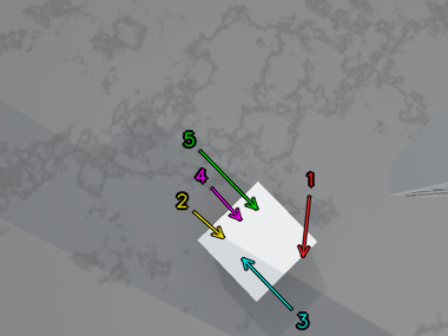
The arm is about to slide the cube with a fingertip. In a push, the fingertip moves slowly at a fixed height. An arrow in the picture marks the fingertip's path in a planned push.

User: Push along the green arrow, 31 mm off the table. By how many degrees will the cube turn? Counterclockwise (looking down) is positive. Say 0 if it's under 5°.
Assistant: -20
